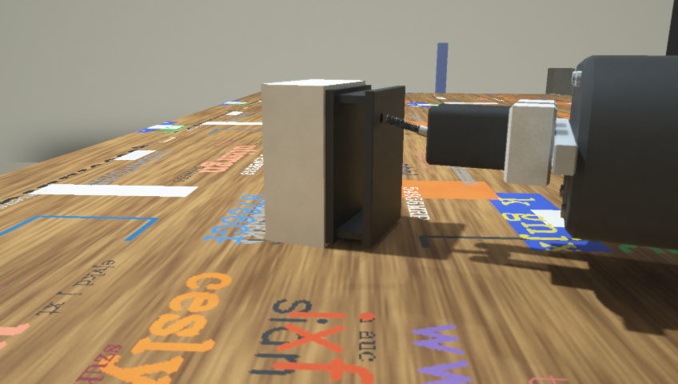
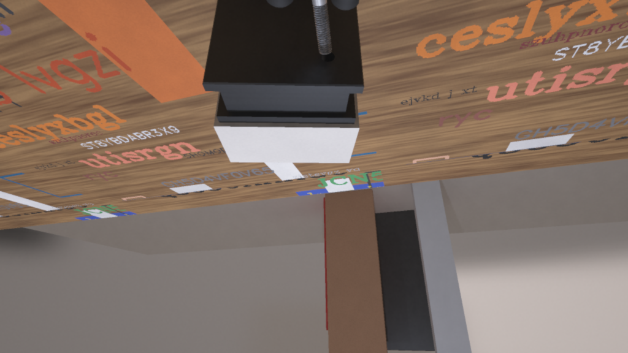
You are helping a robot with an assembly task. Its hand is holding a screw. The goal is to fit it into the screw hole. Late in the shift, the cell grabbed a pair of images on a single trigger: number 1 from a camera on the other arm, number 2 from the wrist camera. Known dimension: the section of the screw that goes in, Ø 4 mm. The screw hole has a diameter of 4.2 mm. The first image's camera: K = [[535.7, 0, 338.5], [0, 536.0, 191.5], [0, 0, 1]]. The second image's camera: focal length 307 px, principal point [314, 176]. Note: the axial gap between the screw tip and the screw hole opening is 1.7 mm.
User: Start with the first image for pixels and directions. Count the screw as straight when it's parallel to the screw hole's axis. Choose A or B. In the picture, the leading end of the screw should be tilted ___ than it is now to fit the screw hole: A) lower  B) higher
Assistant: A

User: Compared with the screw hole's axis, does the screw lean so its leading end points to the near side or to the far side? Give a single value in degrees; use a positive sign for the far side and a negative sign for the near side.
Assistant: -12.0

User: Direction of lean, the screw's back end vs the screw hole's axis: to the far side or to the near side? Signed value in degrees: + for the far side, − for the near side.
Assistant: 12.0

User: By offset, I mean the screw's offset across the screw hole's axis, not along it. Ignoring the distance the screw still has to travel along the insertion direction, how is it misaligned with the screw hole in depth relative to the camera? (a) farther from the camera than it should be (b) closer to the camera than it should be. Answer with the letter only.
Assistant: a

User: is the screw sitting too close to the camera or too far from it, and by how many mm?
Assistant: too far from the camera, 1 mm
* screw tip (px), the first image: [386, 119]
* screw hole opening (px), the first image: [381, 118]
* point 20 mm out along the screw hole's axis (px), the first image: [431, 120]
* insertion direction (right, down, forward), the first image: [-0.93, -0.09, 0.35]
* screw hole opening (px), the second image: [327, 56]
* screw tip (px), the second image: [325, 51]
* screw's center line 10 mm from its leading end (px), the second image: [321, 17]
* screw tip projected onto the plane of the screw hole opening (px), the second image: [325, 55]
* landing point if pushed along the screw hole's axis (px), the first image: [382, 118]

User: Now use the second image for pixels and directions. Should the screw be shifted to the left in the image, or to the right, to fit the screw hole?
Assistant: It should be shifted to the right.

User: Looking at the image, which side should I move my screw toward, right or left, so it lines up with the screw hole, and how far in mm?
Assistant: Right, 1 mm
